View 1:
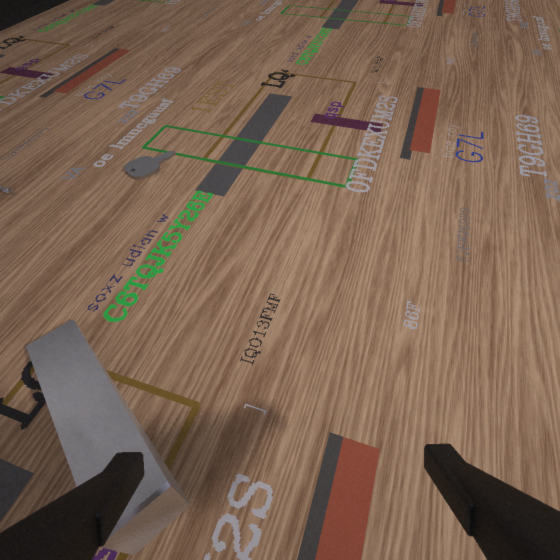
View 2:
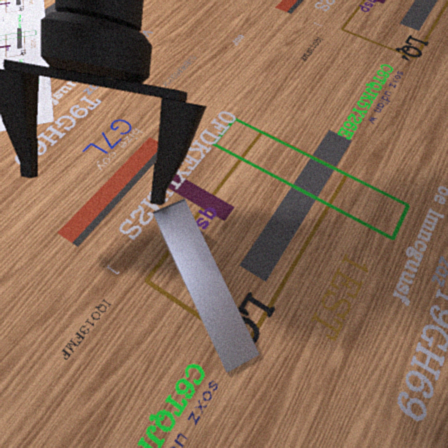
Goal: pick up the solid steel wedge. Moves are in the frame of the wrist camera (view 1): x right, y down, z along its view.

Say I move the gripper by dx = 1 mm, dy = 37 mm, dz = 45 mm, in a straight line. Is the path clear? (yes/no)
no

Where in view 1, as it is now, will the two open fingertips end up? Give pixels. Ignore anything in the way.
[184, 500] and [385, 494]

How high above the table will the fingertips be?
-4 mm
